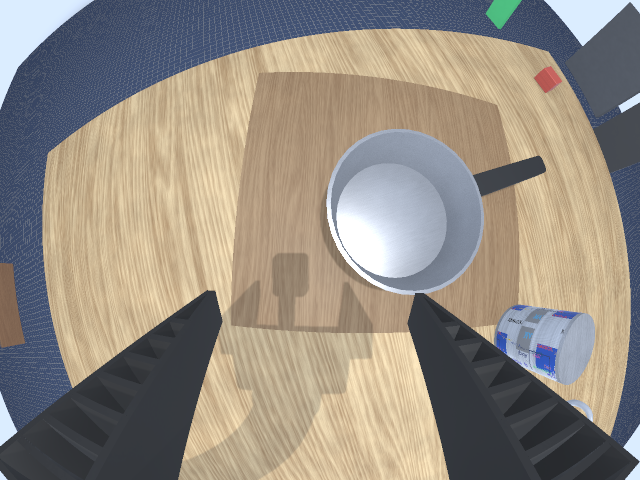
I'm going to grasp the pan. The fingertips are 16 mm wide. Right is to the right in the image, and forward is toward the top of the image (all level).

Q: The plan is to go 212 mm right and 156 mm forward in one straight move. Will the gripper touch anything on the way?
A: No.
